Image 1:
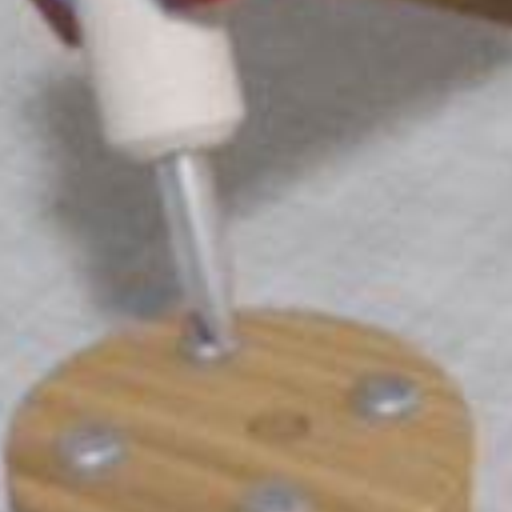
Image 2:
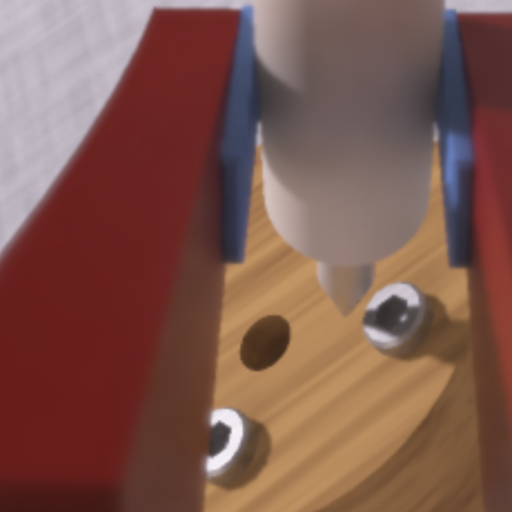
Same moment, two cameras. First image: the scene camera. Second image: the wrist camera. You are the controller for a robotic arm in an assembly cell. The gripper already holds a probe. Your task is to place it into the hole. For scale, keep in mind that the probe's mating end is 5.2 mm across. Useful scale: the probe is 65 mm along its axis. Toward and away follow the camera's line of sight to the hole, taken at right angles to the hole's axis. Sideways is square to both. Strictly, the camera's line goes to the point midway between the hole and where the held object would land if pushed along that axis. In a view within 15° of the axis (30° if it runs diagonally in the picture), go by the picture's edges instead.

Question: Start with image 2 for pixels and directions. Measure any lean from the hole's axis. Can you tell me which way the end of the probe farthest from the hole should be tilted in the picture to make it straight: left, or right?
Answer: Left

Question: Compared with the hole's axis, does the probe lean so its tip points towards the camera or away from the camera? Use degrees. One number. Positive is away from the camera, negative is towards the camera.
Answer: 26

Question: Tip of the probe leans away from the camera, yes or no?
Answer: Yes

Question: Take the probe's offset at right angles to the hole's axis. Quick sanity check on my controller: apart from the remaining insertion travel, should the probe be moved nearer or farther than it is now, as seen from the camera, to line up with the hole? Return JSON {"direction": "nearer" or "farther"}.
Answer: {"direction": "farther"}

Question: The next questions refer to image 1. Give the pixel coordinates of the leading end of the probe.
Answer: (226, 355)

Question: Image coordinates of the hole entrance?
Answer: (278, 426)

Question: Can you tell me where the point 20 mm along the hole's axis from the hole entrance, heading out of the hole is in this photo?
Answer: (271, 244)

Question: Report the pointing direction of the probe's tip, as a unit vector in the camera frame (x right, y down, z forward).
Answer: [0.22, 0.98, 0.05]

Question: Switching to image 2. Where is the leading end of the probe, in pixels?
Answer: (345, 313)

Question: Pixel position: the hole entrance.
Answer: (265, 342)

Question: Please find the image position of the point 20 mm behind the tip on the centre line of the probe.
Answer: (346, 202)

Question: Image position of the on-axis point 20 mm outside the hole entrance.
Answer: (149, 229)

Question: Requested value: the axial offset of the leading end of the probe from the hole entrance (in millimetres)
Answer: 2.2

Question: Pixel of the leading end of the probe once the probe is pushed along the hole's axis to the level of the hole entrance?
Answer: (357, 325)

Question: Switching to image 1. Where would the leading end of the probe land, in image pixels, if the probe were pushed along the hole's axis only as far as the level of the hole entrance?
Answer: (227, 374)
